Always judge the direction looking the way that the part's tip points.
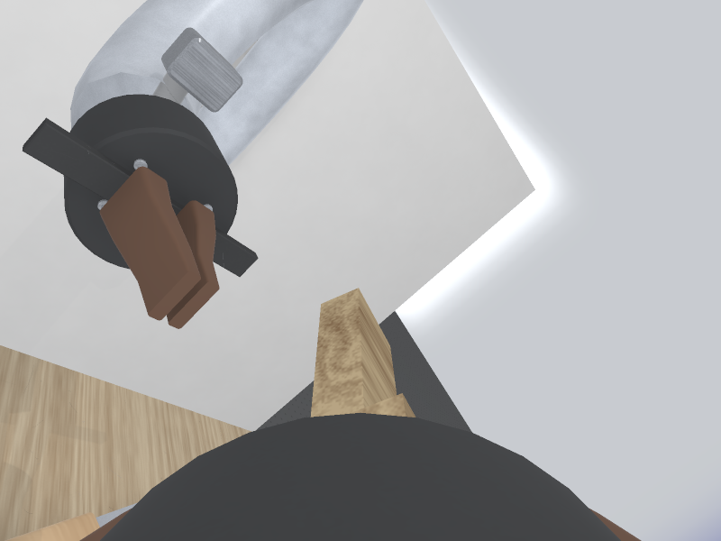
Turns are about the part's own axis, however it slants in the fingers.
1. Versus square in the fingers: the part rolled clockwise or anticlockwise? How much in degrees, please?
anticlockwise, 25°
